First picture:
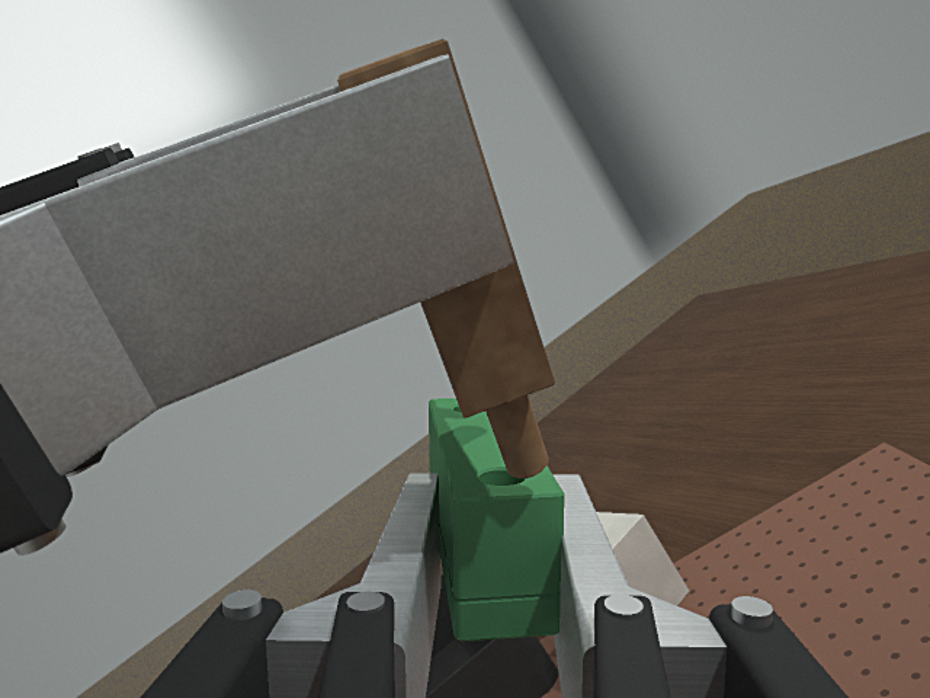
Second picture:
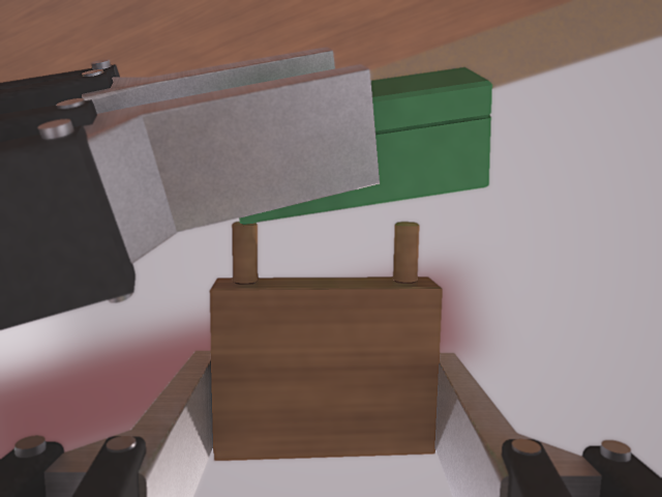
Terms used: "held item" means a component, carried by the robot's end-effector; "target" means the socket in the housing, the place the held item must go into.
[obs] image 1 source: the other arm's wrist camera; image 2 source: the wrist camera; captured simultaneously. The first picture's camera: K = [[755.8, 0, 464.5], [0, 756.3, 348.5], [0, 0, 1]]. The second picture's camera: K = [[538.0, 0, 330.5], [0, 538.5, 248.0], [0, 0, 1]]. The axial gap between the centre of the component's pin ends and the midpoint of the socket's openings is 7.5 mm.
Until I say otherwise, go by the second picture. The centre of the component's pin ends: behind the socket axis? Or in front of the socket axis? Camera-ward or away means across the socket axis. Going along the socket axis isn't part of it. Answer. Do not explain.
Behind
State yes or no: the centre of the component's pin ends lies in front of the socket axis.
No
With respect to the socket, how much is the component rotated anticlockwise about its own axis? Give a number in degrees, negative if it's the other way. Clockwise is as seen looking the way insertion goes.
0.8
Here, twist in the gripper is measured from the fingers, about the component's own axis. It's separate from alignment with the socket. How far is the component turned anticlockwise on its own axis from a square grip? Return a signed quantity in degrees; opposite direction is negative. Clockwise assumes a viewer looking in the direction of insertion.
-4.1
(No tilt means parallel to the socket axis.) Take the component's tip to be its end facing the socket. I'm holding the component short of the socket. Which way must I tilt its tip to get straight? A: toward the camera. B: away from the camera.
A
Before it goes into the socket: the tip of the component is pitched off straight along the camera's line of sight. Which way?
Away from the lens
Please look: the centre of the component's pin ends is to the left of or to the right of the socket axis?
Left
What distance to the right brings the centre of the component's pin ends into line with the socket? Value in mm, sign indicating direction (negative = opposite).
9.0
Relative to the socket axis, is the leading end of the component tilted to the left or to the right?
Right
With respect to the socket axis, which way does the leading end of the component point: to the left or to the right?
Right
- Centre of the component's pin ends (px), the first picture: (502, 411)
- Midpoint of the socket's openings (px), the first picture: (483, 437)
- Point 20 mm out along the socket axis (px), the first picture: (483, 331)
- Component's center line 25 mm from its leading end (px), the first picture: (456, 280)
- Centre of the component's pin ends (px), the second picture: (326, 222)
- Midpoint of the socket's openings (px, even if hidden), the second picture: (360, 192)
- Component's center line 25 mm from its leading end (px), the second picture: (325, 319)
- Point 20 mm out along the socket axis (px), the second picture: (367, 263)
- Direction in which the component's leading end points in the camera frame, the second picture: [0.01, -0.99, -0.16]
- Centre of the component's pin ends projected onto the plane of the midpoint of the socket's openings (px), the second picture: (323, 194)
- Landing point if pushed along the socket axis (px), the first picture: (501, 452)
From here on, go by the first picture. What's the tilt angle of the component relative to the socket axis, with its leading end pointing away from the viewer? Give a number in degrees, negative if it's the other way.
12.3
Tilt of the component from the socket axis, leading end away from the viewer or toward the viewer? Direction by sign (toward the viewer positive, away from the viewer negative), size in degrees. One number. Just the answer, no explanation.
-12.3
